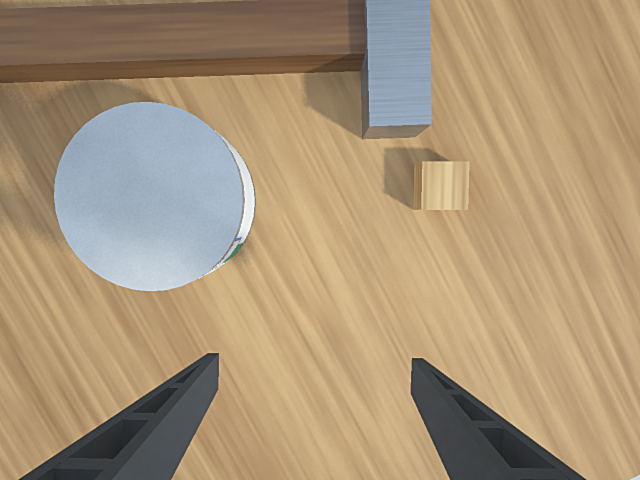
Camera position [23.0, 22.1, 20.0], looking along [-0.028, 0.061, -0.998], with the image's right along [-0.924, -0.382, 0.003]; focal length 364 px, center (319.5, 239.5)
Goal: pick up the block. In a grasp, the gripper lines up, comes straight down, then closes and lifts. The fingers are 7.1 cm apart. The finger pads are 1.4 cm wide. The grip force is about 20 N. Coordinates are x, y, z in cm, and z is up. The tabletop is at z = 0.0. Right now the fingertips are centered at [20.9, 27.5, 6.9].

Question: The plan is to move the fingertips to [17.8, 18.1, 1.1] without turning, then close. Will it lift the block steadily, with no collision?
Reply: Yes.

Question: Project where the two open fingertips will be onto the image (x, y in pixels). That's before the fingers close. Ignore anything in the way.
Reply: [372, 181] and [509, 185]

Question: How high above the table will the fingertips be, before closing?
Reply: 1.1 cm

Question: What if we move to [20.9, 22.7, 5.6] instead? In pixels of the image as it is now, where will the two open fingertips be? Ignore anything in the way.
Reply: [272, 247] and [451, 251]

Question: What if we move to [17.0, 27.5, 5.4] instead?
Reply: [316, 389] and [487, 393]

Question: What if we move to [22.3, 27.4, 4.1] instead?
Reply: [208, 330] and [367, 334]

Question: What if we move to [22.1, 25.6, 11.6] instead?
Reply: [146, 362] and [445, 369]

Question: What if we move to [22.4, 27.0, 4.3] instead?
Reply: [206, 323] and [368, 327]

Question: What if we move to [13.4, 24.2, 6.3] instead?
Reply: [435, 358] and [619, 362]

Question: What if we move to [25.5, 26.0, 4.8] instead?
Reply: [144, 278] and [312, 282]
